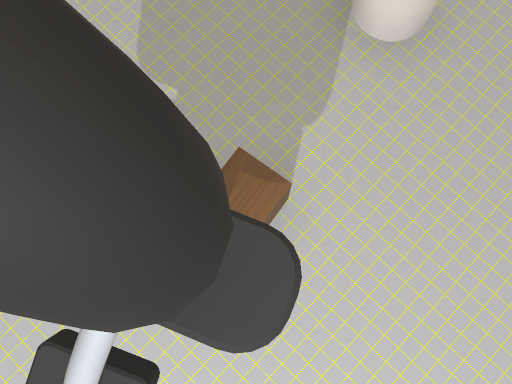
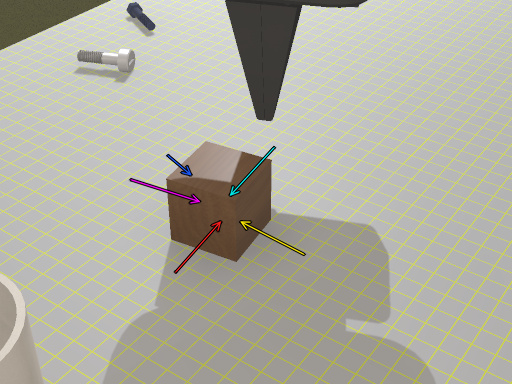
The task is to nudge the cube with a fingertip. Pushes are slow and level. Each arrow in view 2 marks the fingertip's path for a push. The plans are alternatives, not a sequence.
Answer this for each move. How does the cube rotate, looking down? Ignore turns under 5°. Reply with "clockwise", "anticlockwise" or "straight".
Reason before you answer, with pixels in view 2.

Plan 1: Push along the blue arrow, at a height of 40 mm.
Center of mass: [220, 200]
Path: [167, 155] to [190, 174]
Looking along the push, its line passes 13 mm right of the center of mass.
Pushing on the right turns it counterclockwise.
Answer: anticlockwise

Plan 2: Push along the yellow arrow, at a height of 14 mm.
Center of mass: [220, 200]
Path: [304, 254] to [241, 222]
The line of the push goes through the center of mass.
That leaves almost no lever to turn it.
Answer: straight
